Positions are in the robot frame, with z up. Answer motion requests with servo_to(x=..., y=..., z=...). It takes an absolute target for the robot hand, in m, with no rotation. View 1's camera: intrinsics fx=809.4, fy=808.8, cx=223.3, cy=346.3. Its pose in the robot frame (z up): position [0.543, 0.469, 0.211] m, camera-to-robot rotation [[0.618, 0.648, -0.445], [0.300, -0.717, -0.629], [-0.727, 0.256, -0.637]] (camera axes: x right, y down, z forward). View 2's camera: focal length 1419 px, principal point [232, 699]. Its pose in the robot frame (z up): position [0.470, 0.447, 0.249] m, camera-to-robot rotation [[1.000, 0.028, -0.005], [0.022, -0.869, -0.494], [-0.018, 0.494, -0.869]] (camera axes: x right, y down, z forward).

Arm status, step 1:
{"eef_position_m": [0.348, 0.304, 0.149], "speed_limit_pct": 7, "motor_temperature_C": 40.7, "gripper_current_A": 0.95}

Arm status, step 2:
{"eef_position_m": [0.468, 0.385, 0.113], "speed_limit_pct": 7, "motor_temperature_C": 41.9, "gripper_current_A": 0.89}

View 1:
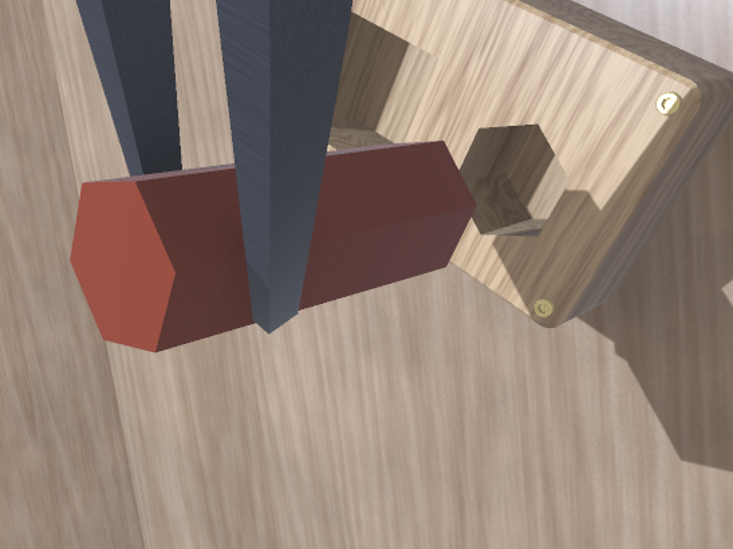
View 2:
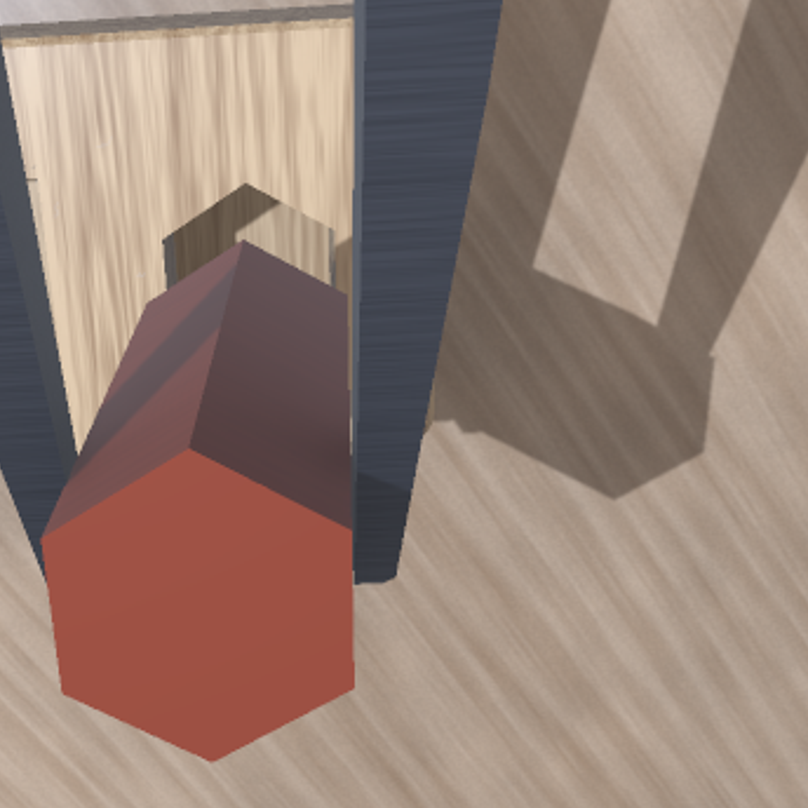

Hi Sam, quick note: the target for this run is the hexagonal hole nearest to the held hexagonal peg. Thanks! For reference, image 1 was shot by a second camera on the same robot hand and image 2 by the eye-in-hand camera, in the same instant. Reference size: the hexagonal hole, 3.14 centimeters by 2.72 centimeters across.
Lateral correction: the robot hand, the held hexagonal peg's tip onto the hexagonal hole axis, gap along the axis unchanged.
servo_to(x=0.468, y=0.385, z=0.113)
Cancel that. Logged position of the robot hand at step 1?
[0.348, 0.304, 0.149]
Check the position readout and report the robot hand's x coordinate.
0.468
